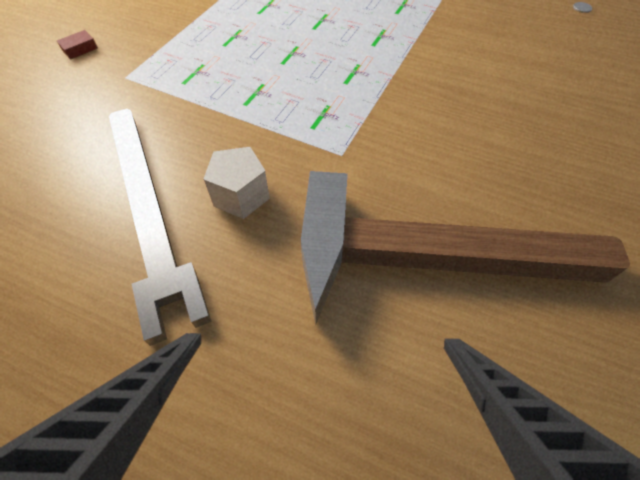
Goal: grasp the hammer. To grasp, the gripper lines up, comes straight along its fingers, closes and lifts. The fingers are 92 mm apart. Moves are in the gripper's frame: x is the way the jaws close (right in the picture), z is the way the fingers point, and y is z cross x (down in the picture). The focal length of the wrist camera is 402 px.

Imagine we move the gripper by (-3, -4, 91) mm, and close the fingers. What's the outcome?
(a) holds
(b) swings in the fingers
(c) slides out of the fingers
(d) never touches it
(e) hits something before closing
a

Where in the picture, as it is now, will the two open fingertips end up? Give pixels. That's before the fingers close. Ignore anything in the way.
(242, 263) and (396, 265)

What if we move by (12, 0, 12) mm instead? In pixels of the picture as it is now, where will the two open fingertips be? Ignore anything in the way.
(240, 326) and (465, 330)

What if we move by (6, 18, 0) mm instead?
(219, 381) and (456, 386)

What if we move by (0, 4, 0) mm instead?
(202, 348) and (442, 353)
